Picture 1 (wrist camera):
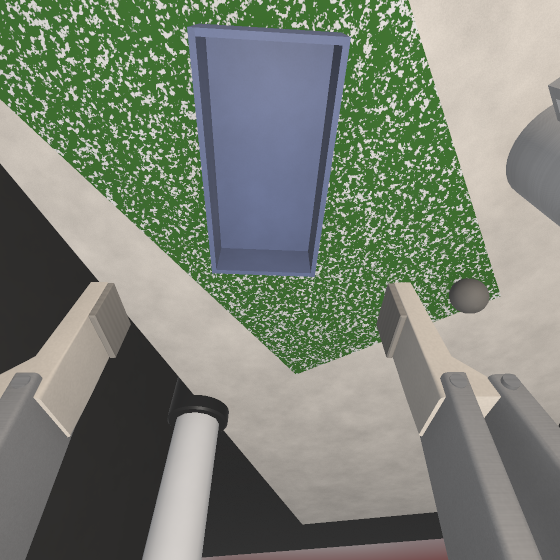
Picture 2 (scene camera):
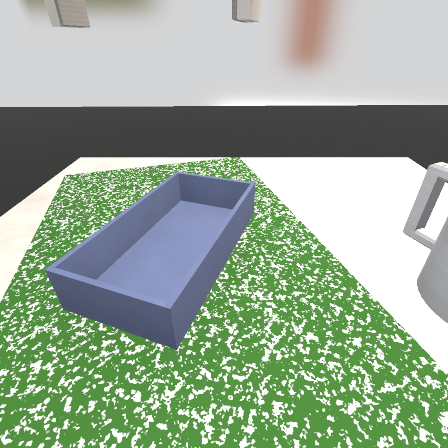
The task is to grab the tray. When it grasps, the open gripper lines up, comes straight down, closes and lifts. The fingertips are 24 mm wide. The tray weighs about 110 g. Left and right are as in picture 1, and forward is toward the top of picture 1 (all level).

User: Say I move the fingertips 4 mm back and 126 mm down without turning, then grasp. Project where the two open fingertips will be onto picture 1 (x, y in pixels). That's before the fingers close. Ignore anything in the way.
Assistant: [187, 184] and [337, 185]

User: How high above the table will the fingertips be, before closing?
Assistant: 41 mm

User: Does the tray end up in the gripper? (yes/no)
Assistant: no
